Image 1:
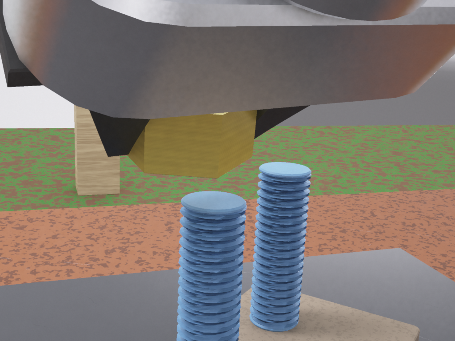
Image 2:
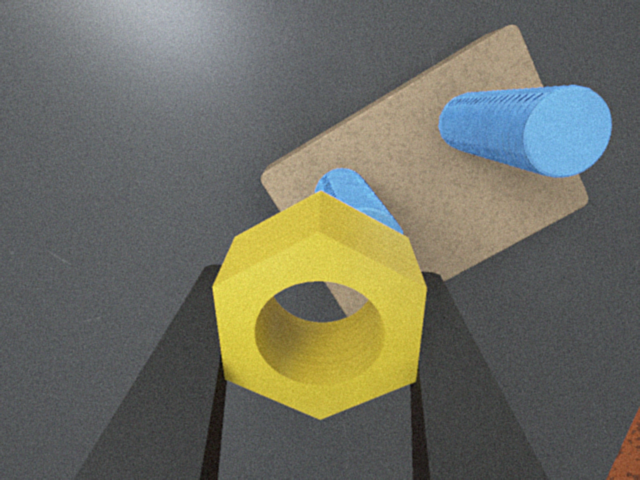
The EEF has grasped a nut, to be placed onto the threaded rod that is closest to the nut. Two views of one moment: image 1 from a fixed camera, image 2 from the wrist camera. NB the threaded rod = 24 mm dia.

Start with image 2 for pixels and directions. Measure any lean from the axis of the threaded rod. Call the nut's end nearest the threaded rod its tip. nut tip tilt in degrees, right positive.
5.2
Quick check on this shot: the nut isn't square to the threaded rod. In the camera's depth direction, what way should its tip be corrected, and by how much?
Away from the camera, 8.3°
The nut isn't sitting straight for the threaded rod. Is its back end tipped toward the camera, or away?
Away
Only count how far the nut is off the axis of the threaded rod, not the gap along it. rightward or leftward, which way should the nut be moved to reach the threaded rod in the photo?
rightward
